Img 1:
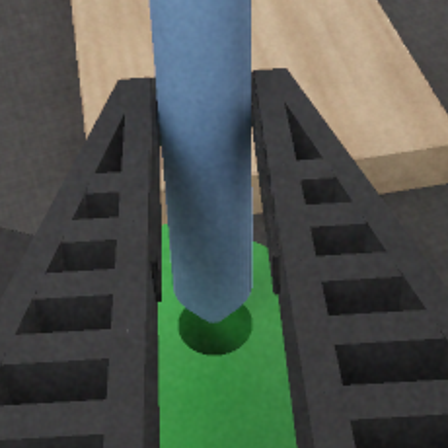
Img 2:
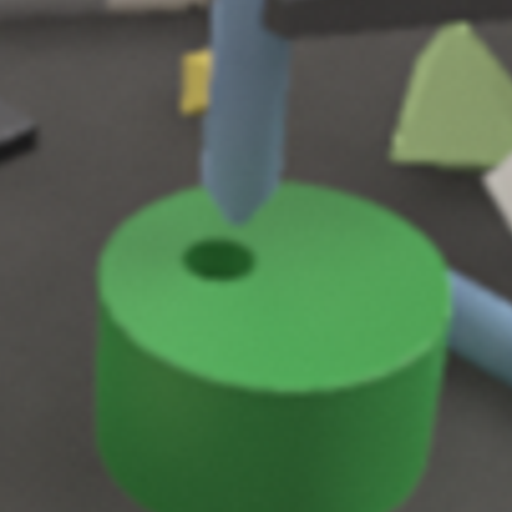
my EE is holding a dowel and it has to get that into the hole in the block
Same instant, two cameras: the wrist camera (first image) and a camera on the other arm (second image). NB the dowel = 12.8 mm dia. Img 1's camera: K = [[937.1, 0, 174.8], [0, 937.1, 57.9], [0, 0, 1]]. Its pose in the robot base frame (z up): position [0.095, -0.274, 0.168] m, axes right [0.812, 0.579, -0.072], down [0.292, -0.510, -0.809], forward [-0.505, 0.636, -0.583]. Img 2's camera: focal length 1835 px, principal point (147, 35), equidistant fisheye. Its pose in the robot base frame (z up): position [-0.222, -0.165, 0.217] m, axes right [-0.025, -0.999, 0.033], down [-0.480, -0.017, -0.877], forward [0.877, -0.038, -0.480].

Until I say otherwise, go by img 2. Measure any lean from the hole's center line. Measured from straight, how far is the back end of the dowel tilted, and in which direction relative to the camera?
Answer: 2°, away from the camera

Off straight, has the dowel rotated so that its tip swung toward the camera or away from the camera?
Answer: Toward the camera

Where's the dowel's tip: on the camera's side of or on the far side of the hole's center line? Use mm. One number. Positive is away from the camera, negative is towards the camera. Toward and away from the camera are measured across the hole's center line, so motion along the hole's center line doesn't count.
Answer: 2.3

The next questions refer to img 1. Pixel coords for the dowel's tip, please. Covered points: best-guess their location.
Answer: (213, 313)

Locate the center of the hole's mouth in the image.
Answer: (215, 324)

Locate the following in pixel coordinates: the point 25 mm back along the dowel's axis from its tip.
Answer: (209, 208)

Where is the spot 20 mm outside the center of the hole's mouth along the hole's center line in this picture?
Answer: (209, 244)

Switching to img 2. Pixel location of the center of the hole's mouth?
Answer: (219, 259)

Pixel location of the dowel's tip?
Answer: (237, 219)

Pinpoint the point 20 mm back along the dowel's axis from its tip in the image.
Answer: (245, 117)

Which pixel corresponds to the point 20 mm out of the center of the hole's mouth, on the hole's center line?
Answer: (225, 162)

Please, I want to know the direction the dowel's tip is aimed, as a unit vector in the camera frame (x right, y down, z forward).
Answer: [-0.05, 0.89, 0.45]

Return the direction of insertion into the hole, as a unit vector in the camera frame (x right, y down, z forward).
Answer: [-0.03, 0.88, 0.48]

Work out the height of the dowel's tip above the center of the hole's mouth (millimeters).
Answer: 7.2

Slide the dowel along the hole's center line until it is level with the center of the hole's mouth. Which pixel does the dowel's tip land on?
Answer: (234, 253)

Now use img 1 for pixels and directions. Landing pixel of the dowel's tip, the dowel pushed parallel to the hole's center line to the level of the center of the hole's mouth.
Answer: (215, 340)
